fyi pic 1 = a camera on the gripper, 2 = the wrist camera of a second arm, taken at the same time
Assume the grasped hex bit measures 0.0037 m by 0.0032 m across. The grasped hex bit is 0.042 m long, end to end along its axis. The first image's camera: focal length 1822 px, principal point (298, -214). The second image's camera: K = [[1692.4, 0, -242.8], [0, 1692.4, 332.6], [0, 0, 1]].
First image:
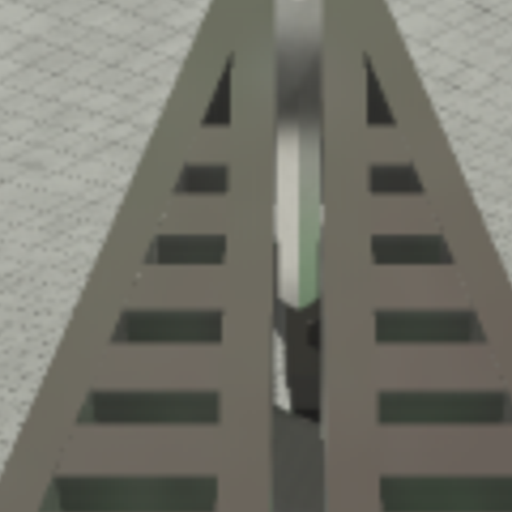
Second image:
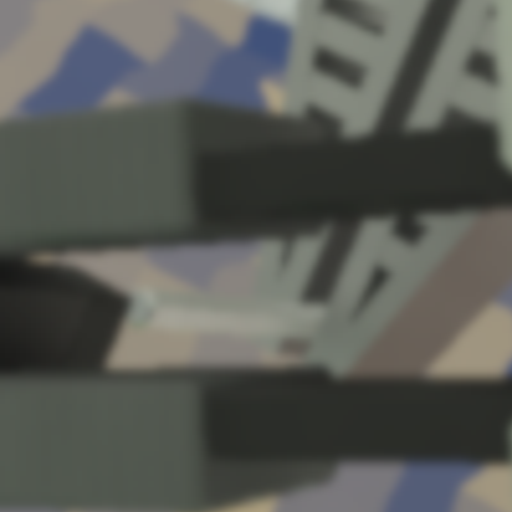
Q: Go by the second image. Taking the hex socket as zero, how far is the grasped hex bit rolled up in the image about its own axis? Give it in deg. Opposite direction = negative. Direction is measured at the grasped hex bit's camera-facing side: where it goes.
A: -2

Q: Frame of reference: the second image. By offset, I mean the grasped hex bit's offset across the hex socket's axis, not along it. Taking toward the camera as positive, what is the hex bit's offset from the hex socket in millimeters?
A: -1.1 mm

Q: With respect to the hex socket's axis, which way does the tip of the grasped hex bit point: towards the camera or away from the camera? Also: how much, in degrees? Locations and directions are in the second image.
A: 6 degrees away

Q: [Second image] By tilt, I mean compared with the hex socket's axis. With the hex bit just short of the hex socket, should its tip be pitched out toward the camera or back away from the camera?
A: Out toward the camera

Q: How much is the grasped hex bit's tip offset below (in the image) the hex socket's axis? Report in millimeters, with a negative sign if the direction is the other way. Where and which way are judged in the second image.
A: -1.8

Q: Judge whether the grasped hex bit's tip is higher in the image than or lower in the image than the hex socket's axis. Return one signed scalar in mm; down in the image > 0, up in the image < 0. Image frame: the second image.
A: -1.8
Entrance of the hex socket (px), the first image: (328, 332)
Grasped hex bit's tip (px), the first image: (298, 290)
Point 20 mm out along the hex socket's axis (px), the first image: (307, 202)
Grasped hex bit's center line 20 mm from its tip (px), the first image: (298, 157)
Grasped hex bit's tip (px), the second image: (137, 307)
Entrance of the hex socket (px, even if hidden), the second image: (82, 323)
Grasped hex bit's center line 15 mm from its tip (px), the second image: (246, 316)
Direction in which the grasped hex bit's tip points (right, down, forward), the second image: [-0.81, -0.05, -0.58]
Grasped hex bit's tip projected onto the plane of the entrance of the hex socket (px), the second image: (74, 301)
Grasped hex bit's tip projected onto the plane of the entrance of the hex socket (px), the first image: (308, 346)

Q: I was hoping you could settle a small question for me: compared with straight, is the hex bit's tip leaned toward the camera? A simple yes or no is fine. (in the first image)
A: No

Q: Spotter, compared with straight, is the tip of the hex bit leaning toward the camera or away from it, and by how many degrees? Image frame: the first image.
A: Away from the camera, 3°
